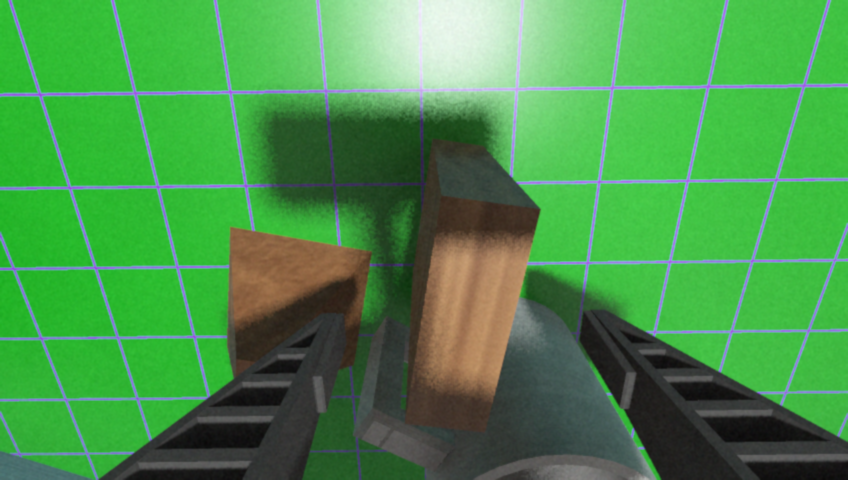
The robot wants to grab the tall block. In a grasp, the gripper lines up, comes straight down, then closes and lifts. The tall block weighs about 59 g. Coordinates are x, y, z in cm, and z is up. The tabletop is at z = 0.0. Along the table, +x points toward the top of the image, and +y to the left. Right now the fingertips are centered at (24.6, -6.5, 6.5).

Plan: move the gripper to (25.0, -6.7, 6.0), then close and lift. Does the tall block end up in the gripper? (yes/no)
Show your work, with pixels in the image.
Open fingertips: (355, 305) and (583, 302)
Their height above the table: 6.0 cm
Way in: clear.
The fingers overlap it by 2.6 cm from their tips.
Width at the pads: 2.2 cm
Once gripped, the pads press on it head-on.
Weight: about 59 g
Center of mass: (452, 253), 0.9 cm horizontally from the middle of where it's gripped
The pads can hold that.
Answer: yes

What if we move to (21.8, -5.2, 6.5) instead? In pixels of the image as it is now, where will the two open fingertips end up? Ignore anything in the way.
(308, 407) and (524, 405)

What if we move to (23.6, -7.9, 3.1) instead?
(401, 300) and (581, 297)
